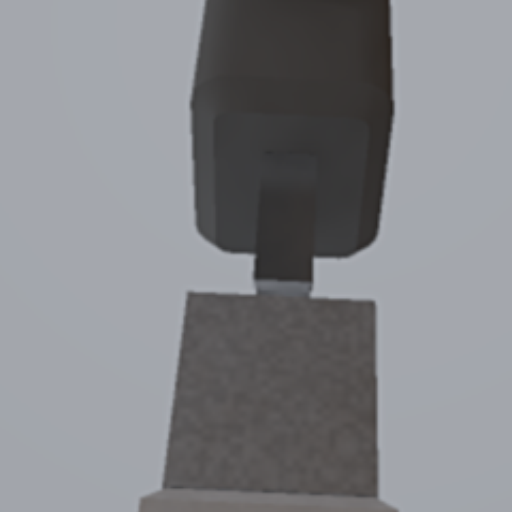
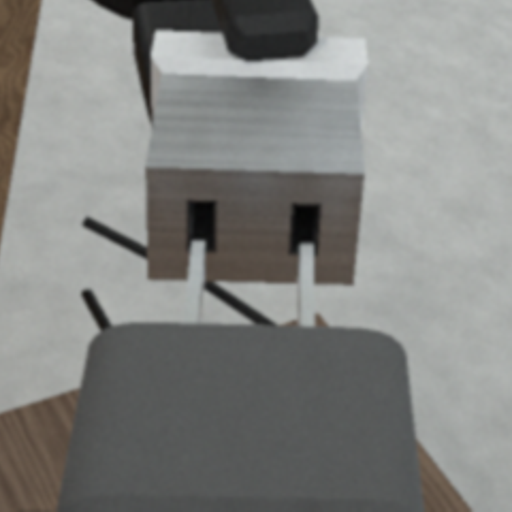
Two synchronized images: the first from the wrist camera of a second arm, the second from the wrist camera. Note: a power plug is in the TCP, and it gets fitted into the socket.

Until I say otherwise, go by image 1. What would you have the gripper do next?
It's lined up and straight, so push it straight in.
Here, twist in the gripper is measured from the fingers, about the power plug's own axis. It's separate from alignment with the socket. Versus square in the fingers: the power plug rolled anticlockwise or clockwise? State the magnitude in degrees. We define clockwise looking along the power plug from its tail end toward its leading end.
0°
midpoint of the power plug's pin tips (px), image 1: (281, 322)
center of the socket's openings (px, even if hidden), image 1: (278, 368)
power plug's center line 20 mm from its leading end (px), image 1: (289, 179)
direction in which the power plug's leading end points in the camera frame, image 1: [-0.03, 0.67, -0.74]
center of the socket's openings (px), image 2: (253, 228)
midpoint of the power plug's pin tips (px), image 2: (251, 260)
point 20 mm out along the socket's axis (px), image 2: (248, 355)
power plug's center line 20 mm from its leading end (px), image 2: (246, 397)
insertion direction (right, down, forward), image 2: [-0.02, -0.50, 0.87]
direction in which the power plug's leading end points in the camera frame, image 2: [-0.02, -0.50, 0.87]
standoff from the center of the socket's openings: 5.5 mm
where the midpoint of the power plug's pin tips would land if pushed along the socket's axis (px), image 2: (253, 228)
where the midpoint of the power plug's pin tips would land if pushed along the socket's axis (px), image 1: (278, 368)
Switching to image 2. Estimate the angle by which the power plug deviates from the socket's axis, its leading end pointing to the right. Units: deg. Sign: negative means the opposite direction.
0
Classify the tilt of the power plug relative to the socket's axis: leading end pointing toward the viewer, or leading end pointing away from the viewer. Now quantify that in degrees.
0°
